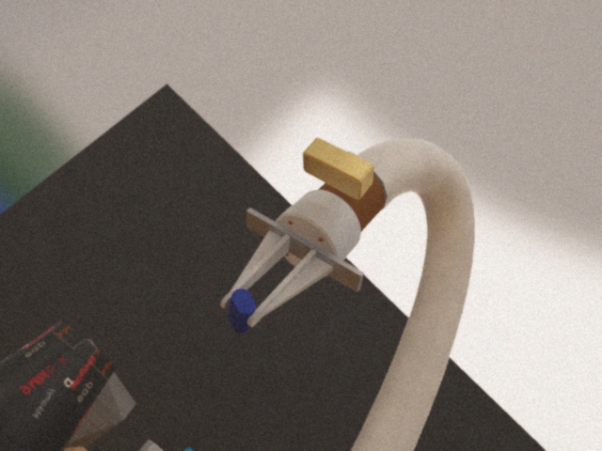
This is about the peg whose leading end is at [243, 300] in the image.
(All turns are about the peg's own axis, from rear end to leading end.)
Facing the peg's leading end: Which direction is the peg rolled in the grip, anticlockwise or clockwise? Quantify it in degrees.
23° clockwise

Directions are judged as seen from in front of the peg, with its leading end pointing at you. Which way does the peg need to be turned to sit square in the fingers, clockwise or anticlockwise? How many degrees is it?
23° anticlockwise

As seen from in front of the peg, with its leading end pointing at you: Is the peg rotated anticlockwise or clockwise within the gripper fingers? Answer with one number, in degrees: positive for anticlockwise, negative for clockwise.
-23

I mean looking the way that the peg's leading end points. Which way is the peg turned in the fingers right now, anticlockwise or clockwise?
Anticlockwise
